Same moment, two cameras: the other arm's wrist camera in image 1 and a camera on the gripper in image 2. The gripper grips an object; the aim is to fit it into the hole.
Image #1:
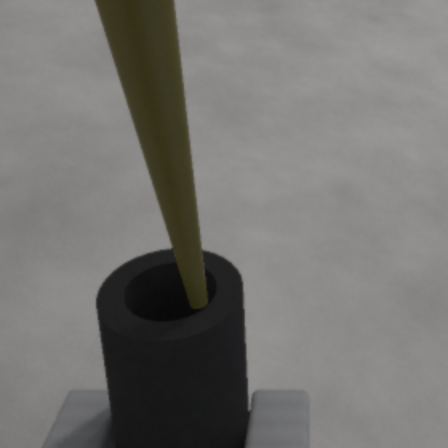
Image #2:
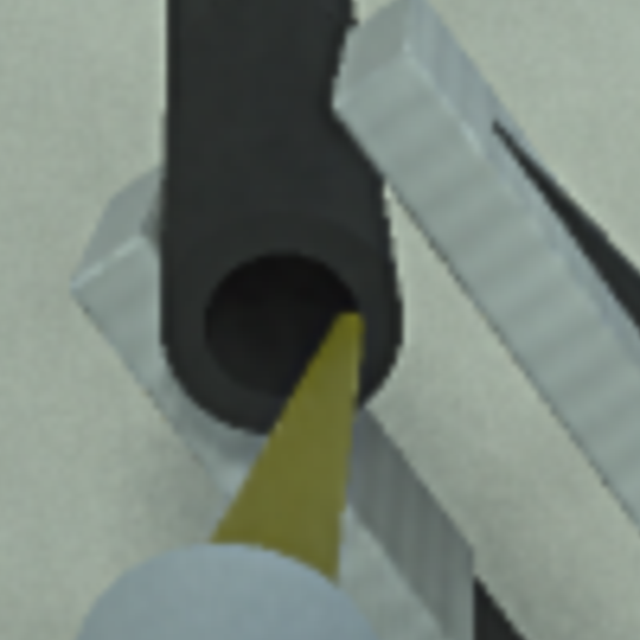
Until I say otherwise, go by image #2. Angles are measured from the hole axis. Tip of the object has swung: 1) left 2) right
2
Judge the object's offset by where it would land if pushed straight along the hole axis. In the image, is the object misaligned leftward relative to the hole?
No
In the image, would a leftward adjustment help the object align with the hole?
Yes
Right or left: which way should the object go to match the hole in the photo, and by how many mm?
Left, 4 mm
